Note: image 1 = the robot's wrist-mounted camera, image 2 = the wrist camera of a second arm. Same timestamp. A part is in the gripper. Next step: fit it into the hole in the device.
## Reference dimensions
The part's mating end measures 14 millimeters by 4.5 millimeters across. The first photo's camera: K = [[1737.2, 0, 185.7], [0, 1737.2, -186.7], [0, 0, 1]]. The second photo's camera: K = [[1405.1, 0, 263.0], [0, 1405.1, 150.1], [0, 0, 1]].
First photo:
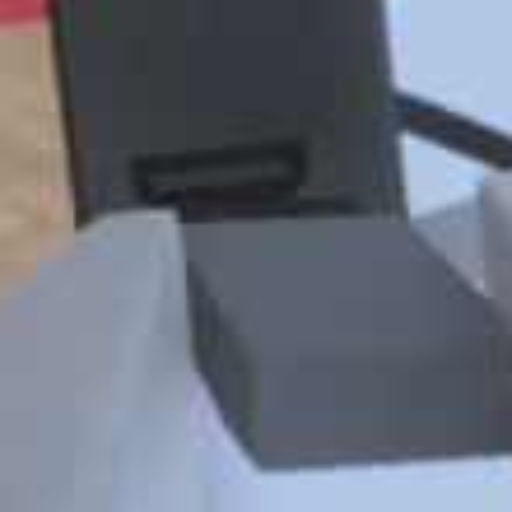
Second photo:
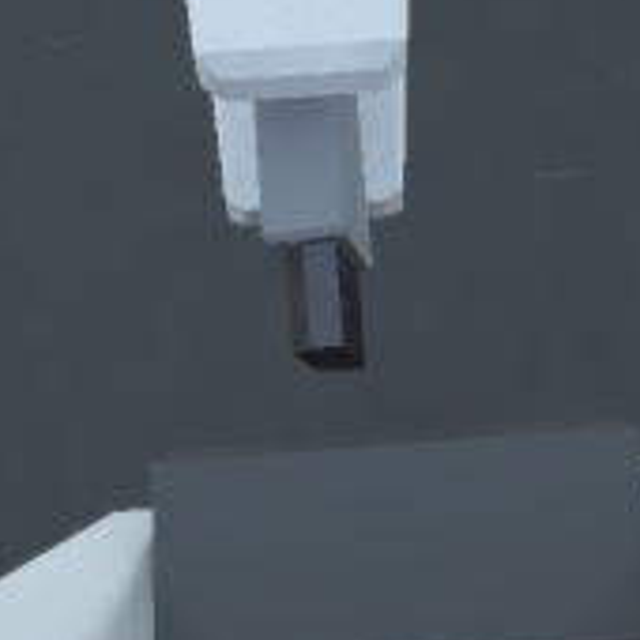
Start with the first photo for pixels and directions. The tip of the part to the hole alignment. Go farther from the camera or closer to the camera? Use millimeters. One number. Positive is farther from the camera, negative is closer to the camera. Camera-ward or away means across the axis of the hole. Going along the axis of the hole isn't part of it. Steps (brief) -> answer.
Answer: The first photo: leading end at [259, 227], hole at [220, 178]
The second photo: leading end at [329, 361], hole at [353, 488]
Let g be the gap along the axis, d the offset away from the first photo's camera, and s the offset to the right in the first photo
s ≈ 3.2 mm
In the first photo it looks 3.5 mm out along the axis: 0.3 g + 0.95 d - 0.03 s = 3.5
In the second photo it looks 10.5 mm out along the axis: 0.96 g - 0.04 d + 0.26 s = 10.5
Solving: g = 10.1 mm, d = 0.6 mm
Answer: -0.6
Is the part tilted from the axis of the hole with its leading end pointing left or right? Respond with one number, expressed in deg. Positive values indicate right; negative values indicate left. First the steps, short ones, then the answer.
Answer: Leading end at [259, 227]
30 mm back along its center line: [370, 377]
If it were straight, that would be at [261, 396]
The difference has a component of 109.2 px right
At about 16.77 px/mm, that's 109.2 / 16.77 = 6.5 mm
Its back end leans asin(6.5 / 30) = 13° that way, so its leading end points left
Answer: -13
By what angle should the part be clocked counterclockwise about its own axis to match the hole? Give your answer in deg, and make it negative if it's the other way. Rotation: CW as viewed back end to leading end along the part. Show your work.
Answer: Across its leading end, its midline runs from [169, 231] to [347, 223]
Matched to the hole, that would run from [170, 244] to [346, 211]
So it's rolled about 8° clockwise
Answer: 8
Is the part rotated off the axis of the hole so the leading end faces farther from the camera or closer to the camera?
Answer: farther
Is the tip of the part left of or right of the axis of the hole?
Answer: right
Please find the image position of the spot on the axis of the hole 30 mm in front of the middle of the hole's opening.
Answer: [211, 319]
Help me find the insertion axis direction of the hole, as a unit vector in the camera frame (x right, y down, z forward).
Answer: [0.04, -0.10, 0.99]
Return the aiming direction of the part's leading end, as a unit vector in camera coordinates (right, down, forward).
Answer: [-0.18, -0.06, 0.98]
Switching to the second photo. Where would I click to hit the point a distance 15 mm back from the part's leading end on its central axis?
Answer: [315, 190]
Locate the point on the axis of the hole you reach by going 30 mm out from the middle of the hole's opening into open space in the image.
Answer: [324, 170]
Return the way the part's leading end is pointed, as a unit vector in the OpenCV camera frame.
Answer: [0.07, 0.96, -0.28]
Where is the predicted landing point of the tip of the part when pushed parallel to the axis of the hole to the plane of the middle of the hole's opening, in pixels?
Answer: [339, 478]
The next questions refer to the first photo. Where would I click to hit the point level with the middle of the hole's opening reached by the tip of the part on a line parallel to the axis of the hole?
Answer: [258, 187]
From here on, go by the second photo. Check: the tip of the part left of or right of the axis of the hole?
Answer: left
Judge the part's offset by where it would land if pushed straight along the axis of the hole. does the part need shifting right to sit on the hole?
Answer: yes
